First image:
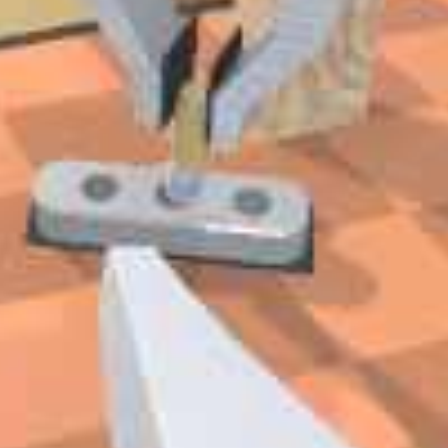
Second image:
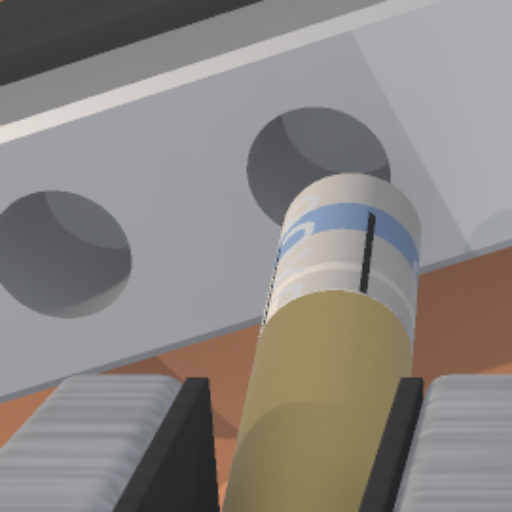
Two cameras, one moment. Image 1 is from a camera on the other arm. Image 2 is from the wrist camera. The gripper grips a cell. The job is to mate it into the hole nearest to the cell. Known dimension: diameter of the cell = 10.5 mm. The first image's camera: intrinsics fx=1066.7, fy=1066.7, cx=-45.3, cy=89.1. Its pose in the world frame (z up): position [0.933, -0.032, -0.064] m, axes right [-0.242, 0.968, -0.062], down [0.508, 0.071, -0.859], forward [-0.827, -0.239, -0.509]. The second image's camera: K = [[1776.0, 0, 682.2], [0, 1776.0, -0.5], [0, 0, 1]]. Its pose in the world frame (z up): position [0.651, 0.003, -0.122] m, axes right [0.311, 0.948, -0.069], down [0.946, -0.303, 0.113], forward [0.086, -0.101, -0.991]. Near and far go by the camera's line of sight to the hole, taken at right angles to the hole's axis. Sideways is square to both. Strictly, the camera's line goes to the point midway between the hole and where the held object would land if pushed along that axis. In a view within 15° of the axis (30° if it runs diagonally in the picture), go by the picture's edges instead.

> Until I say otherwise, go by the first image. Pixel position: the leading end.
[183, 190]
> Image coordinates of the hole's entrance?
[174, 194]
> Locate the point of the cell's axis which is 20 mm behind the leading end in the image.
[190, 149]
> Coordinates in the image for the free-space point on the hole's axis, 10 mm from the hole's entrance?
[175, 172]
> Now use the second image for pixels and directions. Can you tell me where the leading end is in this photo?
[352, 231]
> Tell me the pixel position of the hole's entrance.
[318, 173]
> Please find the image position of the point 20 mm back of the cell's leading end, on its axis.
[331, 380]
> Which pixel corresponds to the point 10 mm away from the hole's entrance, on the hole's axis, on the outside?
[292, 228]
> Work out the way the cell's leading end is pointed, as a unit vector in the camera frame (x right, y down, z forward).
[-0.10, -0.38, 0.92]
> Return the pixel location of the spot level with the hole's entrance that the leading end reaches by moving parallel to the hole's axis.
[365, 198]
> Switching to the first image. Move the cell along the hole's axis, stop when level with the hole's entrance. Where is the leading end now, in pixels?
[182, 203]
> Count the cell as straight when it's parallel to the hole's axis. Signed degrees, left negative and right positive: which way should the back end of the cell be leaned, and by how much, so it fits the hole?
-4°
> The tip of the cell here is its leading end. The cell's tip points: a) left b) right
a
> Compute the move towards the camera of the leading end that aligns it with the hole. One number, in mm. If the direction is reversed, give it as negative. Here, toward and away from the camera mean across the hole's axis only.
-3.3
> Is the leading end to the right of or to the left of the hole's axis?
Right
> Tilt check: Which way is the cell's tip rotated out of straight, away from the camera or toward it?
The tip is rotated 6° away from the camera.
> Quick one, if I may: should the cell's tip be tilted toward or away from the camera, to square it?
Toward
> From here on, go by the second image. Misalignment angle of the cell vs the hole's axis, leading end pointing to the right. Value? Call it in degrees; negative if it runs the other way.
-7
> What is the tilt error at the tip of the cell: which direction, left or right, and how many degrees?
Left, 7°
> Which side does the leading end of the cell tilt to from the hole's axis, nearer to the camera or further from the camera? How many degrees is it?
Nearer, 1 degree
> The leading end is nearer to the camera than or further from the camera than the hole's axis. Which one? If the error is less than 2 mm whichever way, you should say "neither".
neither
